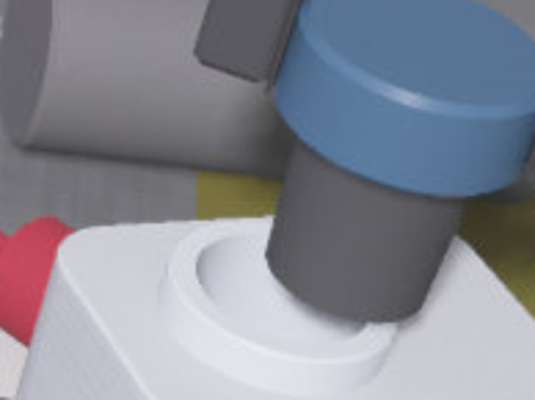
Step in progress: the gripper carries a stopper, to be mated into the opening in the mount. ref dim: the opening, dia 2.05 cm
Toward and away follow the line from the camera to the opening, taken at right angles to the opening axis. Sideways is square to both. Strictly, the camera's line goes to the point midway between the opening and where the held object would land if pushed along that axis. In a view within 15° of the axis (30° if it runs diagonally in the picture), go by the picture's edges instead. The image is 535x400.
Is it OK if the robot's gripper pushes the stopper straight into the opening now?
No. Shift the stopper 5.9 mm left and 2.9 mm to the near side. Then slide it straight in.
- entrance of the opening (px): (283, 287)
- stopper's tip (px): (344, 273)
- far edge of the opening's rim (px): (299, 243)
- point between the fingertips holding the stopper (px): (400, 117)
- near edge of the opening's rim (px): (266, 334)
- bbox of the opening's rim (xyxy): [195, 234, 370, 343]
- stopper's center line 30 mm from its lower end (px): (424, 52)
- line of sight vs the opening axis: 57 degrees
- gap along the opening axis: 2.8 mm
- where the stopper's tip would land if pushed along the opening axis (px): (337, 292)
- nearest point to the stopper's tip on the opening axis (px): (289, 268)
